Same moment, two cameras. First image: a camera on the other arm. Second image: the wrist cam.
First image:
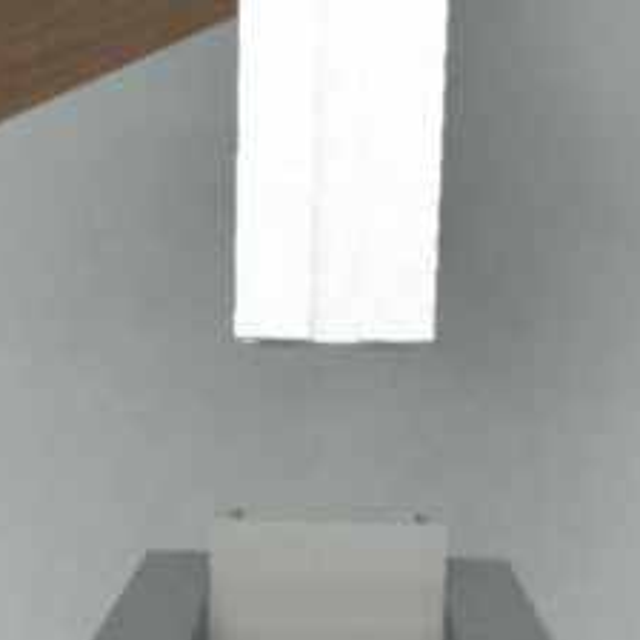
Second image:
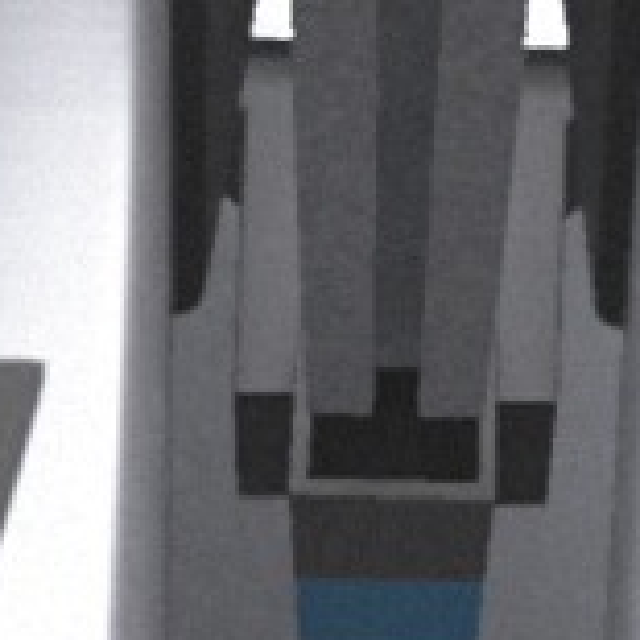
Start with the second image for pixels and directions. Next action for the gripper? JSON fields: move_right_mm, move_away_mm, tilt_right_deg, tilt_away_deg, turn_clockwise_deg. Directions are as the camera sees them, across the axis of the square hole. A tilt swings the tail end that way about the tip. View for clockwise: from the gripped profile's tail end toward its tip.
{"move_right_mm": 0.0, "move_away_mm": 0.0, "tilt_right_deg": 0, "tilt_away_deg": 0, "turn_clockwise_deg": 0}
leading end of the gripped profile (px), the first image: [333, 343]
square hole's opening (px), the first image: [328, 514]
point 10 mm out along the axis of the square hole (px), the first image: [332, 392]
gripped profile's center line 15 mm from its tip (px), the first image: [339, 150]
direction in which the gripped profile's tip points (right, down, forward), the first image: [-0.03, 0.99, 0.17]
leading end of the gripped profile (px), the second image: [398, 330]
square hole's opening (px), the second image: [396, 396]
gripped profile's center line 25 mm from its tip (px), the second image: [403, 189]
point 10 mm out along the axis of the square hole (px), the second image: [397, 349]
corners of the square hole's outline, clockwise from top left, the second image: [316, 313], [481, 318], [479, 483], [305, 478]
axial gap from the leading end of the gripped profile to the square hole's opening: 13.9 mm
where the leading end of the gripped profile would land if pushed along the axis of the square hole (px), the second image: [396, 396]
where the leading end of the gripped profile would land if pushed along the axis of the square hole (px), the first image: [328, 514]
